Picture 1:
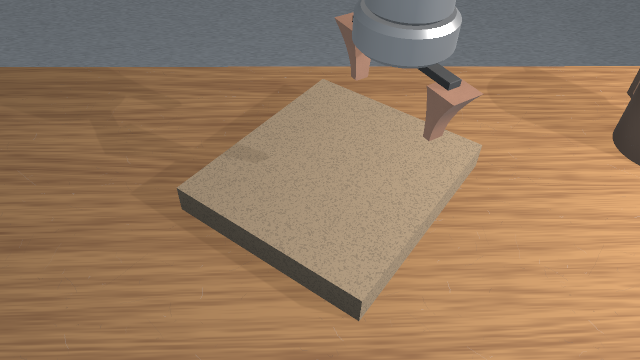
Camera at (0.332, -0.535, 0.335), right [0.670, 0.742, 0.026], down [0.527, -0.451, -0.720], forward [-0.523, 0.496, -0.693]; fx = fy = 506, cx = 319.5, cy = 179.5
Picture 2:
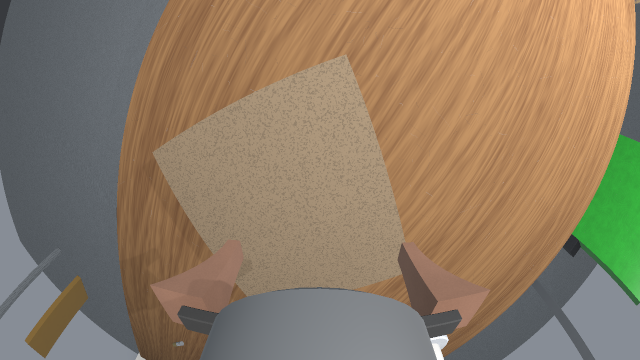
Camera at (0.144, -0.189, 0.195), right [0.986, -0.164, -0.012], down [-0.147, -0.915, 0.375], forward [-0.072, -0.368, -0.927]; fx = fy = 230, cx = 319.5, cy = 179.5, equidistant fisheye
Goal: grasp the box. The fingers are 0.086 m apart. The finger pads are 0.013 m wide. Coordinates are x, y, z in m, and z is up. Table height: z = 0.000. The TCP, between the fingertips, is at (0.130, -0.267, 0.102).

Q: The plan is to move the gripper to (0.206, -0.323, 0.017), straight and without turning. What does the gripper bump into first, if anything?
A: The box
